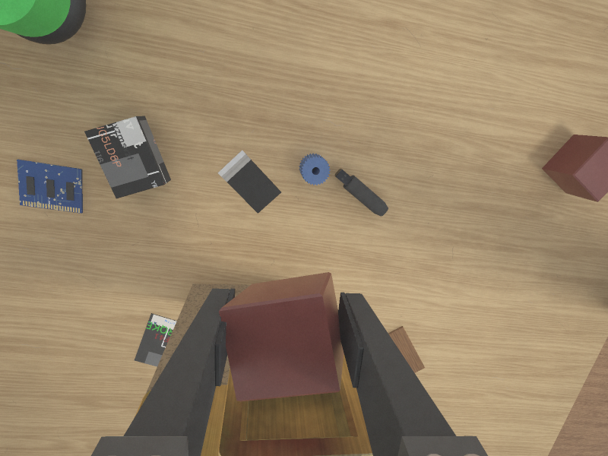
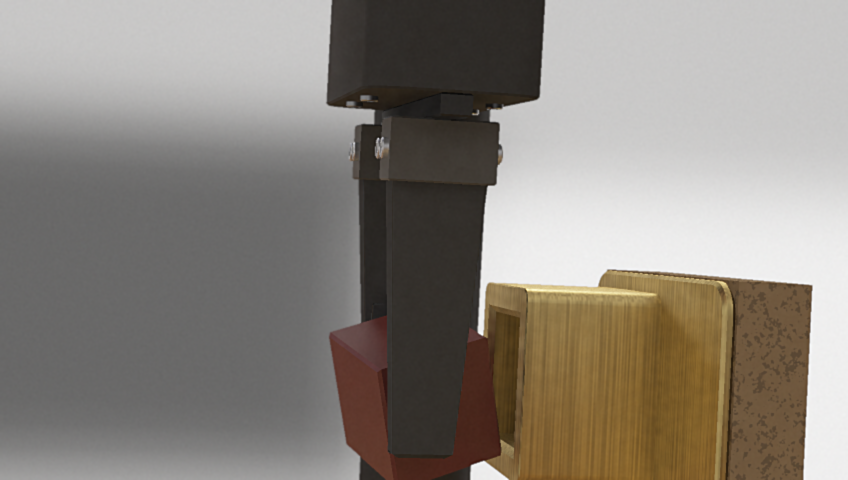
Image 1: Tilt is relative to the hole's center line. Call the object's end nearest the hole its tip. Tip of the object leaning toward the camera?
Yes
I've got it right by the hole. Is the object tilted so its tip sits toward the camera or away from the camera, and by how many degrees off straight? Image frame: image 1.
Tip toward the camera, 15°
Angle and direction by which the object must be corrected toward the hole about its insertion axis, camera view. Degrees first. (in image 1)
14° counterclockwise
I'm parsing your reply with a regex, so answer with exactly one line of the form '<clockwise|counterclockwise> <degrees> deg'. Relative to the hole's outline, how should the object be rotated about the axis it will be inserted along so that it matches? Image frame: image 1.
counterclockwise 14 deg
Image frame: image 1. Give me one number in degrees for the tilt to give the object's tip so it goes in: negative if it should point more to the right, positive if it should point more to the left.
+15°
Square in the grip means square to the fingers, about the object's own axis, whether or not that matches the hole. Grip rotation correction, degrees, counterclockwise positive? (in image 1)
+14°
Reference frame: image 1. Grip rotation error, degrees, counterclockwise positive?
-14°
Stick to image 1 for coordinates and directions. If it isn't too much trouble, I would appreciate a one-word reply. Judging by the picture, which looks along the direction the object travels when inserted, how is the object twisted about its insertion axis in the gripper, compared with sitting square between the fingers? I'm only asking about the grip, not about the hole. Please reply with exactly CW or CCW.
CW
